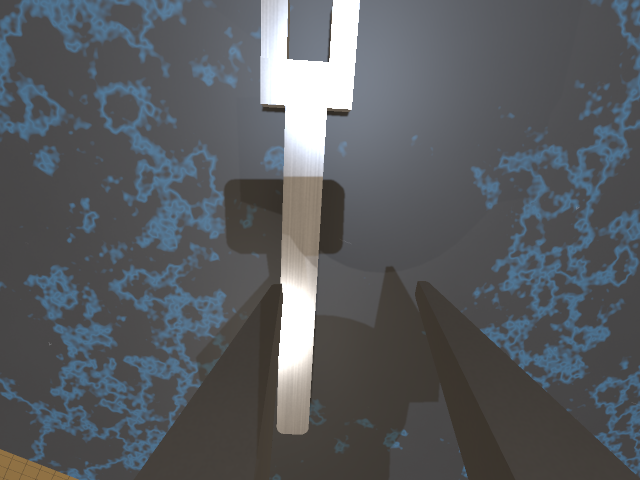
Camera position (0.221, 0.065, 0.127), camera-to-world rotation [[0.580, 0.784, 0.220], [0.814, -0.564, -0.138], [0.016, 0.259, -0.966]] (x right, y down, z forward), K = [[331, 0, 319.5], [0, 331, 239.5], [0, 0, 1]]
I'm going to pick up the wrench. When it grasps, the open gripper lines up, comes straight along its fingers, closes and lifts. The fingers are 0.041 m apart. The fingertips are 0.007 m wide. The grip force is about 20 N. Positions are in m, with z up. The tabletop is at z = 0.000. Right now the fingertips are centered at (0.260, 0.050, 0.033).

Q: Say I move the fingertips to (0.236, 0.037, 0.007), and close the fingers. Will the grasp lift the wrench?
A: Yes.

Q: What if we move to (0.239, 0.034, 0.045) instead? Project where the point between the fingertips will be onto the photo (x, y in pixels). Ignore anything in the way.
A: (260, 281)

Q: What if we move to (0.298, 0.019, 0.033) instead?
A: (338, 420)

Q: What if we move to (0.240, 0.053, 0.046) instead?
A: (321, 244)
